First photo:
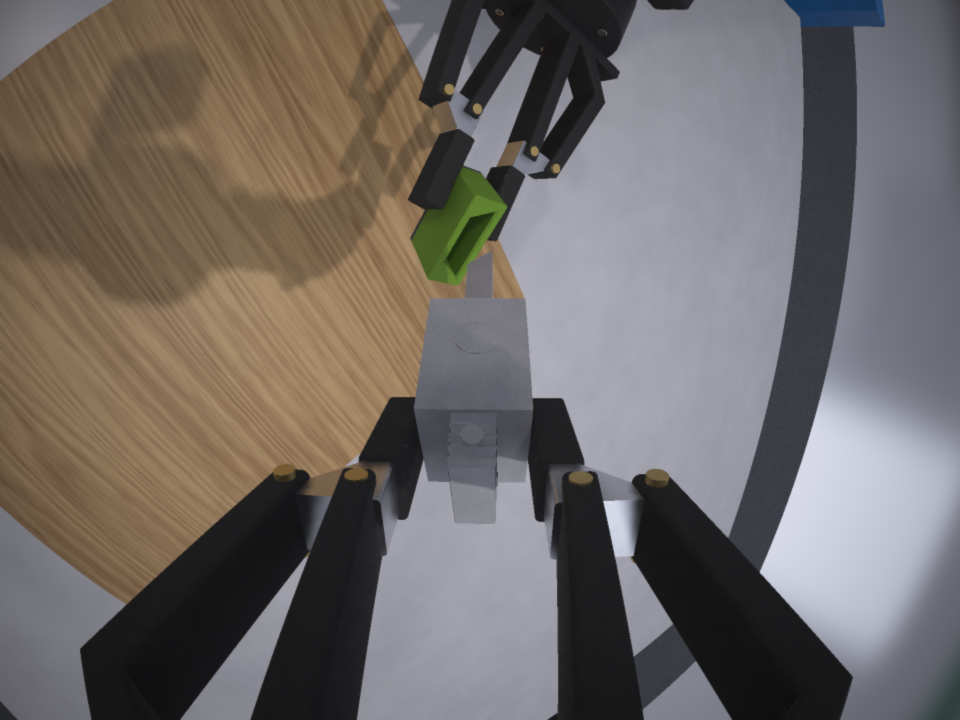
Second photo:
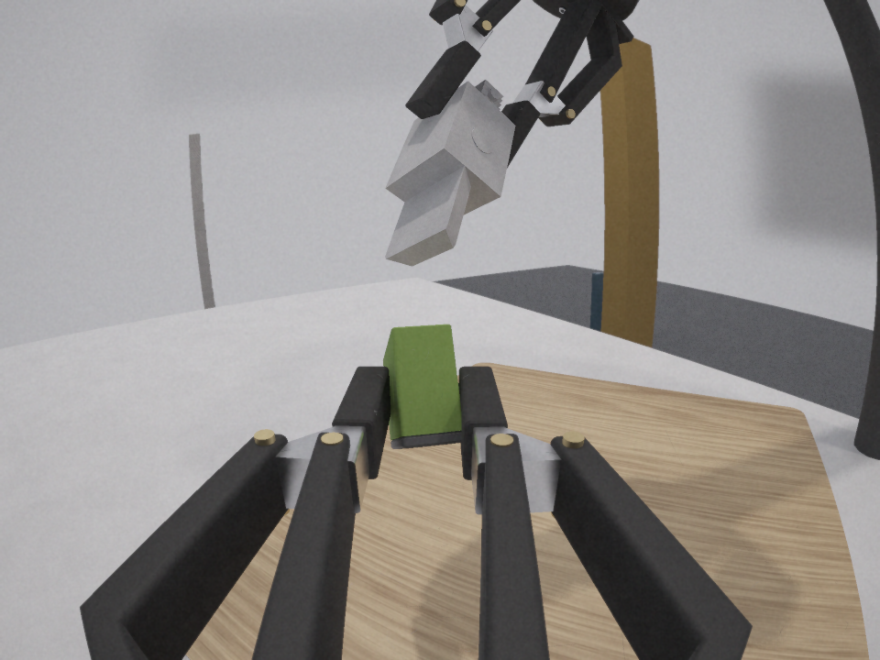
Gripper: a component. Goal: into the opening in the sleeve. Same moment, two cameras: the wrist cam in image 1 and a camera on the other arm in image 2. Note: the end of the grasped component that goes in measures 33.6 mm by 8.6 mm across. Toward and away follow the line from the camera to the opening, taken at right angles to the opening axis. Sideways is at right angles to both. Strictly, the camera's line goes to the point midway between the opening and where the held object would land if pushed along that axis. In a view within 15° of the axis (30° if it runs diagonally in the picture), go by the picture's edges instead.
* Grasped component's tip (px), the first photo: [480, 287]
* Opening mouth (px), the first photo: [466, 243]
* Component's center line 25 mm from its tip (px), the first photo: [479, 335]
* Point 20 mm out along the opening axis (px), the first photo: [483, 273]
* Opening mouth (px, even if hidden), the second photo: [412, 344]
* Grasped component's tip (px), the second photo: [422, 251]
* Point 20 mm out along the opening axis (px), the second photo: [406, 283]
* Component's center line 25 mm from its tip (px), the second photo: [439, 196]
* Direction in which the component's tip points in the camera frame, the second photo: [-0.23, 0.89, -0.40]
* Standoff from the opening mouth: 31.0 mm
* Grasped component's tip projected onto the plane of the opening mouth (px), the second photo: [432, 342]
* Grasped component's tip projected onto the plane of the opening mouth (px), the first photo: [454, 239]
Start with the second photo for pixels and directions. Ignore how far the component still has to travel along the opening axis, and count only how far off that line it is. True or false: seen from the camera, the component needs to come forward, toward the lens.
True
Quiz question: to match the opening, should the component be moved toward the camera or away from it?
Toward it
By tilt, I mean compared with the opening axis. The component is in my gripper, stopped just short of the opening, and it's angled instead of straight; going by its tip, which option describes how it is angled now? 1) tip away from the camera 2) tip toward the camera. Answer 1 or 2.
2
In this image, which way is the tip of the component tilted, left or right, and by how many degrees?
Left, 20 degrees
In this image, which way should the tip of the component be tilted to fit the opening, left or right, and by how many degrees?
Right, 20 degrees
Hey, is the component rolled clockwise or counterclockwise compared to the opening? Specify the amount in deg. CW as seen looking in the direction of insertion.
Counterclockwise, 31°
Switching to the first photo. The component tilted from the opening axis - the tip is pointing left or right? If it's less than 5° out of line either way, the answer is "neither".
Right
